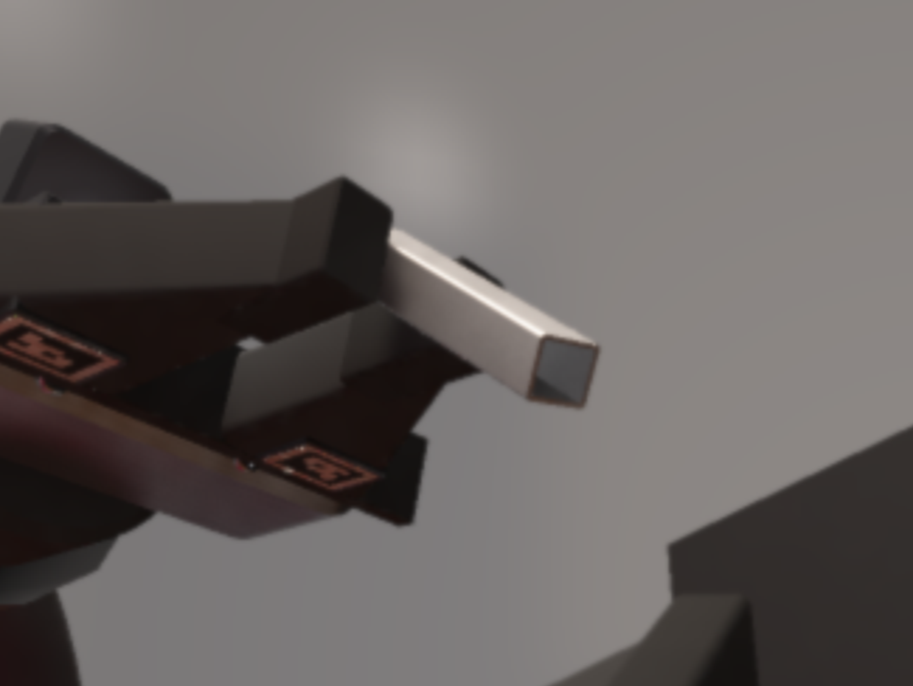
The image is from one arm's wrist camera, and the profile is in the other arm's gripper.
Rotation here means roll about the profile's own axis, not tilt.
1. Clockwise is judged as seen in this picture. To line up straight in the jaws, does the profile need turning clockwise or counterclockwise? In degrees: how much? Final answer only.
Clockwise, 19°
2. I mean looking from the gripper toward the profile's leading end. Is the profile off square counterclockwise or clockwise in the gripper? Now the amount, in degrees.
Clockwise, 19°
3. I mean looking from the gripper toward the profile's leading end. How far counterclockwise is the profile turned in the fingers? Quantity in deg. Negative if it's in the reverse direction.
-19
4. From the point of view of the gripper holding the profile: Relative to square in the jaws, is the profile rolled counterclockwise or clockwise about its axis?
Clockwise
